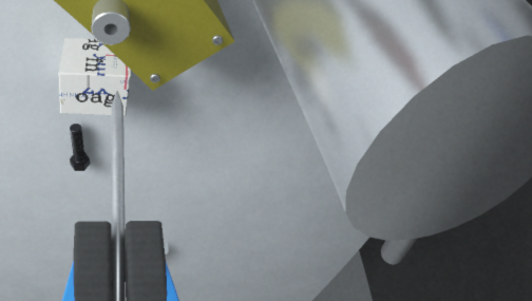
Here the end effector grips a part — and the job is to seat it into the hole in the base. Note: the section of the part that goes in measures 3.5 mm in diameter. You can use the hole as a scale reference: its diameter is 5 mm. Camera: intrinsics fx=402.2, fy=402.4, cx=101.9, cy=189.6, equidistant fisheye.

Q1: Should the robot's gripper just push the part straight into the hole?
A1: No. Tilt the part's rear end 16° towards the camera, pivoting on its leading end. Move the part 2.2 mm left. Then slide it straight in.
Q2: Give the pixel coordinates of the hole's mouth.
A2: (110, 29)
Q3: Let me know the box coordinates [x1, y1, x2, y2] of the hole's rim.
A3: [103, 23, 117, 35]
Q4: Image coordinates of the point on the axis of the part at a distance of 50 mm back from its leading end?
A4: (118, 262)
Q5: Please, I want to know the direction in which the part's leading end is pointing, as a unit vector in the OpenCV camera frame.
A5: [0.01, -0.94, 0.34]
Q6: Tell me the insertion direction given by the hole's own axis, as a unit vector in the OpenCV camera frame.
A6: [0.02, -0.81, 0.59]
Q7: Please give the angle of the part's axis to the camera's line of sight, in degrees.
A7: 56°
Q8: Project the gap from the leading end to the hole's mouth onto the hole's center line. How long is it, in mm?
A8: 35.9 mm
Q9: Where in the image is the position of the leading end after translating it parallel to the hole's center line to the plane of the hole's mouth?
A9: (117, 28)
